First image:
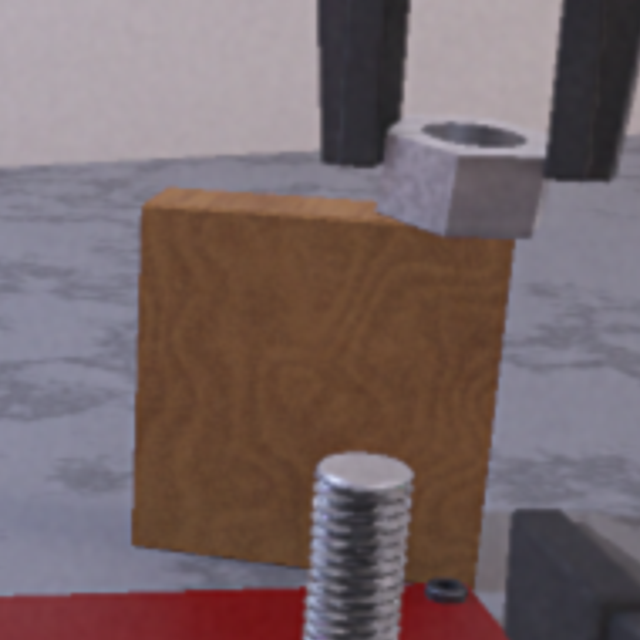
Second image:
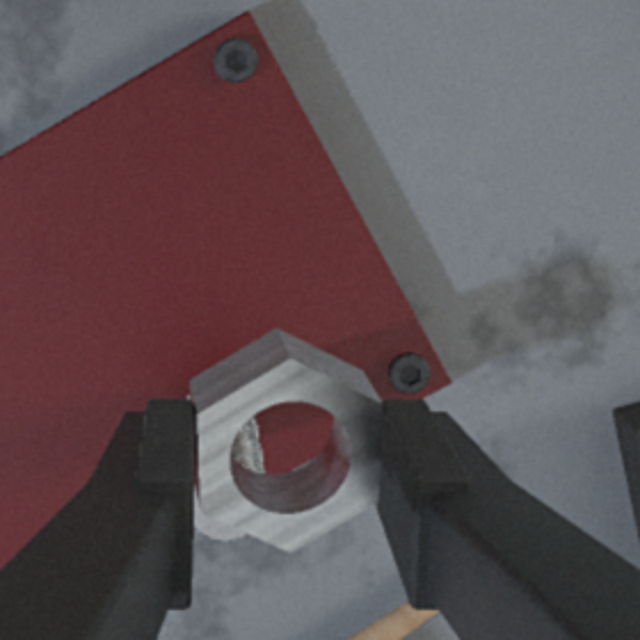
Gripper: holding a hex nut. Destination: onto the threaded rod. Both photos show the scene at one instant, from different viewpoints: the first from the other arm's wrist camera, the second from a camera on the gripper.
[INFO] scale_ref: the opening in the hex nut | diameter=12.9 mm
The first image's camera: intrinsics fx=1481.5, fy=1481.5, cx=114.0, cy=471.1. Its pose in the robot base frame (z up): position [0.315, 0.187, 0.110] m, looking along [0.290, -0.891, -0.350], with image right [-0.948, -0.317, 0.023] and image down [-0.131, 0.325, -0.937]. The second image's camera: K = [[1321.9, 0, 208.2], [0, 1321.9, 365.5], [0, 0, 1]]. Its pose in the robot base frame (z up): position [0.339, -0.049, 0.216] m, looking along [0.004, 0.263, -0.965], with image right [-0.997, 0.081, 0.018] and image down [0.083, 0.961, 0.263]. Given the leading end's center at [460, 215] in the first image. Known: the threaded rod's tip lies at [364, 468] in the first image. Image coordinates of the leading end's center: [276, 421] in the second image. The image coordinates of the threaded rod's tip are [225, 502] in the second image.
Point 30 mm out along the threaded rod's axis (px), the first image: [386, 223]
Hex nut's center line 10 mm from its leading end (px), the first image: [473, 136]
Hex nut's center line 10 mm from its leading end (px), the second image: [290, 457]
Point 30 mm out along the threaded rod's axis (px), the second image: [233, 597]
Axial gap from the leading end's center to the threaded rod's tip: 28.0 mm
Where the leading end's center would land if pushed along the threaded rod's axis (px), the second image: [262, 357]
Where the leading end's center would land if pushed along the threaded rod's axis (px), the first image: [438, 426]
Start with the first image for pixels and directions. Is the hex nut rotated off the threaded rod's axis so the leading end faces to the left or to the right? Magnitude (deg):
3.6° left
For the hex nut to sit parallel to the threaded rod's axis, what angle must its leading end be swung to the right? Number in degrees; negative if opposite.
3.6
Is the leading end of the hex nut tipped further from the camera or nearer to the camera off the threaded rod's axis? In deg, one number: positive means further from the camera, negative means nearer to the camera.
5.4
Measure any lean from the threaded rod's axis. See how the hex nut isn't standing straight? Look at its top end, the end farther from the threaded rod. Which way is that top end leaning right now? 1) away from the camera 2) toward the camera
2
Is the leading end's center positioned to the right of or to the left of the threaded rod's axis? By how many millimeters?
8.6 mm right
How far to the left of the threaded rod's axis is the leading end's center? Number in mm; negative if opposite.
-8.6
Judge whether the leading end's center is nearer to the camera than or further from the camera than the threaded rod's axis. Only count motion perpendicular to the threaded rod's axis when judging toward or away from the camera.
Further
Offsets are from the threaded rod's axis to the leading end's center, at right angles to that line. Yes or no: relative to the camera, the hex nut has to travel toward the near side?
Yes
